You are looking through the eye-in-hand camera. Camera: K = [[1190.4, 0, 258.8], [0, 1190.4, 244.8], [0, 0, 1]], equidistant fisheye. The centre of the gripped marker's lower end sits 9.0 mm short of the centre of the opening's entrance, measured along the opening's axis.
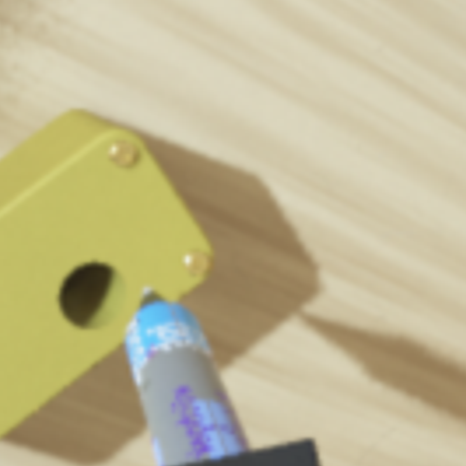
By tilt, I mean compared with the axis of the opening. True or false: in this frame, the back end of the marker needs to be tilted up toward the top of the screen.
True
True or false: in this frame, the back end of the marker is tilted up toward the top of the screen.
False
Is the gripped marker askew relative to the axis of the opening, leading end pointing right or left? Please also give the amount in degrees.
right, 11.5 degrees
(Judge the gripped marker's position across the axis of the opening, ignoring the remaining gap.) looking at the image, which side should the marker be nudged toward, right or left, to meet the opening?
left
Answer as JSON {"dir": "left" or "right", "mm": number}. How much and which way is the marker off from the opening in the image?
{"dir": "right", "mm": 9.6}
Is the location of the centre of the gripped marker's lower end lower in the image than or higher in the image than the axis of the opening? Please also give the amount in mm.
higher, 2.7 mm
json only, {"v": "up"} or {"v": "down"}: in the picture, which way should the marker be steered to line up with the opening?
{"v": "down"}
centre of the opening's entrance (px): [92, 295]
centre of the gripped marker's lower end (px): [147, 290]
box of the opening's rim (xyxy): [58, 261, 126, 329]
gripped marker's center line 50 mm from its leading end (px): [180, 386]
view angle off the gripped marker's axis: 20.2 degrees
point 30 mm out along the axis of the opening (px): [134, 338]
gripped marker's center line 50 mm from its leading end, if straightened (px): [237, 367]
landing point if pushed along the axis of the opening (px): [135, 278]
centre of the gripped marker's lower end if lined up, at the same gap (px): [104, 307]
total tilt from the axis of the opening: 11.9 degrees
